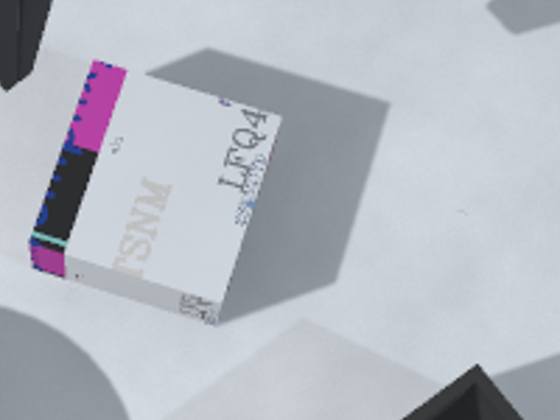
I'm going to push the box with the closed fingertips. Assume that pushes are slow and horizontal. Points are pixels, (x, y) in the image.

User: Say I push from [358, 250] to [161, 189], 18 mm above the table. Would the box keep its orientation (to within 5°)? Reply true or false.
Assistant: true
